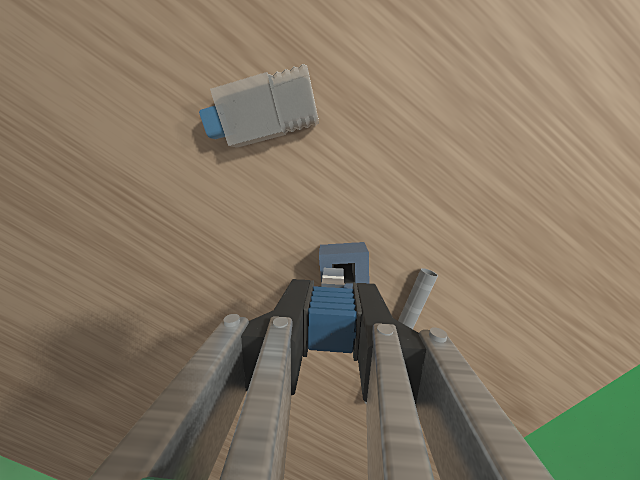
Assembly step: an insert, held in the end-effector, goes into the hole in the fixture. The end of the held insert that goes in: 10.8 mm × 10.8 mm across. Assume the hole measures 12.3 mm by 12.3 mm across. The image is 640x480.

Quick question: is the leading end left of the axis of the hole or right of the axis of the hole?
left
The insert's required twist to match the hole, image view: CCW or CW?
CCW
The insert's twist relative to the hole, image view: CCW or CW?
CW
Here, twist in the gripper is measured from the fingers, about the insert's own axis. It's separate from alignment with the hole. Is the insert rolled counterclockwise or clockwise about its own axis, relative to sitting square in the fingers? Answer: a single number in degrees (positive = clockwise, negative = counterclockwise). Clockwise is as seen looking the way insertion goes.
0
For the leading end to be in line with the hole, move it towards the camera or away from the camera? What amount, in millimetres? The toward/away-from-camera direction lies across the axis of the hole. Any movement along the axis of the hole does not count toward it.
1.4 mm away
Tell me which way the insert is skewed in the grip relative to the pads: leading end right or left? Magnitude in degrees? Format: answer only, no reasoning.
0 deg
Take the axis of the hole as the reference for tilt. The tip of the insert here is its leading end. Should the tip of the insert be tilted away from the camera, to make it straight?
No
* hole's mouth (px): [343, 273]
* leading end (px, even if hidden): [333, 276]
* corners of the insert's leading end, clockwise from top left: [324, 267], [342, 268], [341, 285], [323, 284]
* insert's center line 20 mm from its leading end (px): [332, 294]
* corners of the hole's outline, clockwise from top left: [332, 264], [354, 263], [354, 282], [334, 283]
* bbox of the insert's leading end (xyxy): [323, 267, 342, 285]
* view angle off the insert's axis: 25 deg
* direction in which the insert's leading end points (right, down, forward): [0.07, -0.27, 0.96]
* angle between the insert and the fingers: 0 deg
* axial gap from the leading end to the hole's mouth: 5.5 mm
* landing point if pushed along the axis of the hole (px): [333, 272]
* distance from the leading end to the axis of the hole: 6.5 mm
